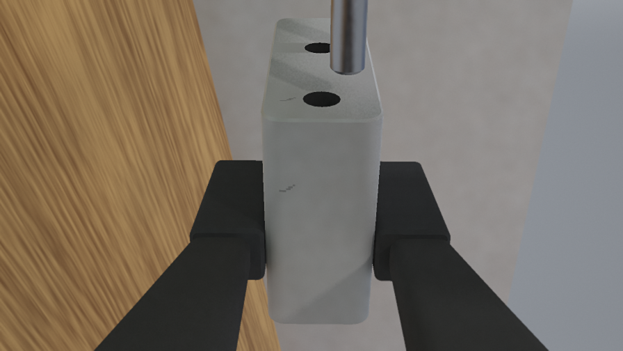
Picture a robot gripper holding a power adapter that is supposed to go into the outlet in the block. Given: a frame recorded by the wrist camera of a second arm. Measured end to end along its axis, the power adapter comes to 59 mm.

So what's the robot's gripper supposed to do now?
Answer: Swing the power adapter's back end 2° towards the camera, pivoting on its tip. Roll it 4° counterclockwise, as seen from its back end. Move the power adapter 3.8 mm left and 0.5 mm towards the camera. Then push it straight in.
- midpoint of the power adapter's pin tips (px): (349, 47)
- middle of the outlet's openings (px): (320, 71)
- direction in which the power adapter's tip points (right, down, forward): [0.00, 0.88, 0.48]
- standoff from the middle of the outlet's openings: 3.3 mm
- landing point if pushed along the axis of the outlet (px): (348, 70)
